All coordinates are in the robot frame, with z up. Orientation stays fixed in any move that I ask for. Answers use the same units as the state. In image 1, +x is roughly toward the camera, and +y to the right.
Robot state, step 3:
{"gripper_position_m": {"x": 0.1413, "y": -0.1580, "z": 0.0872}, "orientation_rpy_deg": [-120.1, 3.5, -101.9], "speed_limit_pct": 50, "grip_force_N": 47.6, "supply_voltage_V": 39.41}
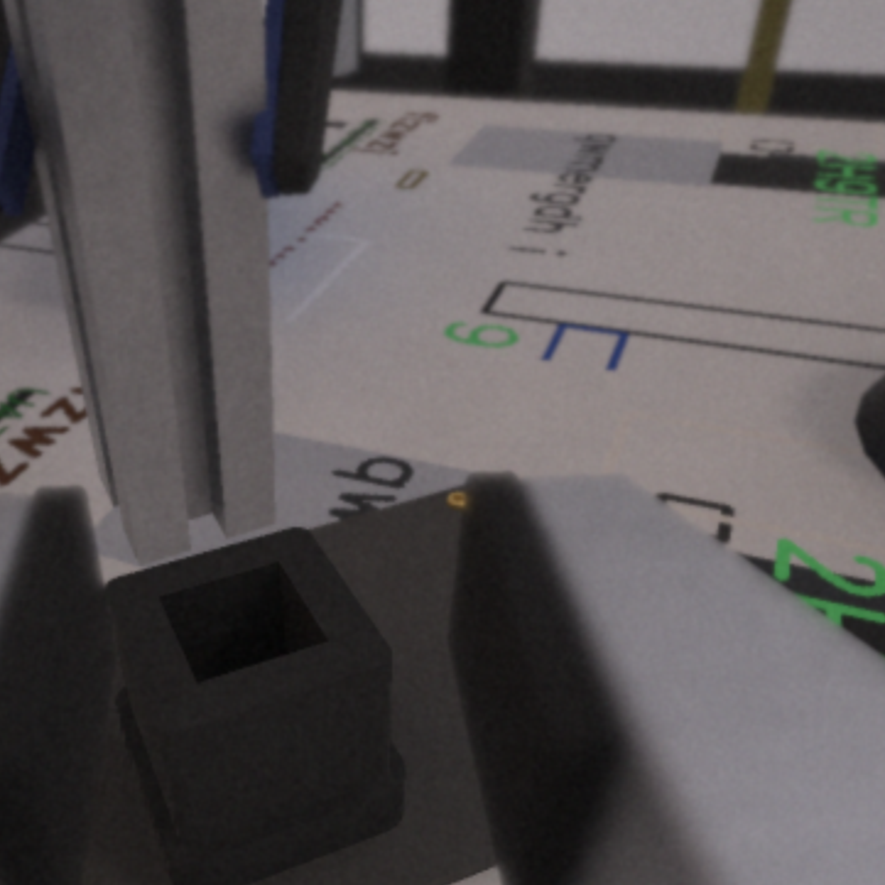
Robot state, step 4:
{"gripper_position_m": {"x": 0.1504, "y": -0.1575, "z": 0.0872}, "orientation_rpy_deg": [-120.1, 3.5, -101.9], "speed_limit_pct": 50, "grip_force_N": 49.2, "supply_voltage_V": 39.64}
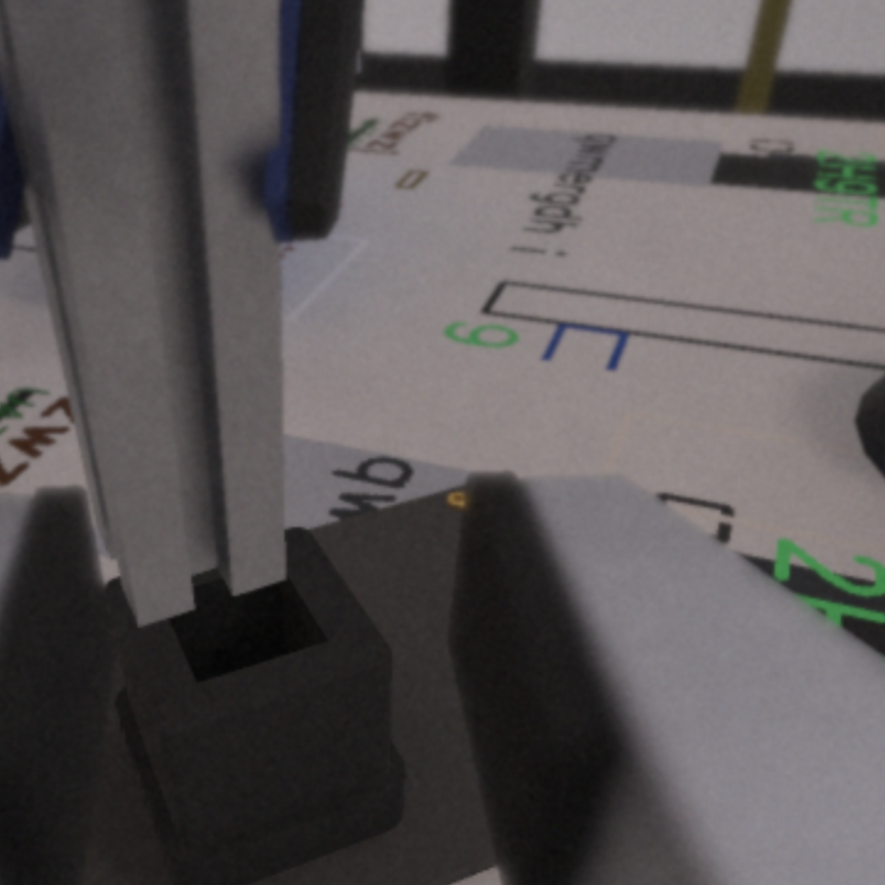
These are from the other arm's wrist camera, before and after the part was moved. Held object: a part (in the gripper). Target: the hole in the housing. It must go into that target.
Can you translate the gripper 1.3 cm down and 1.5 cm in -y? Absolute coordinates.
{"x": 0.1504, "y": -0.1725, "z": 0.0742}
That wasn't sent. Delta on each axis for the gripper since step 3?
{"x": 0.0091, "y": 0.0005, "z": 0.0000}
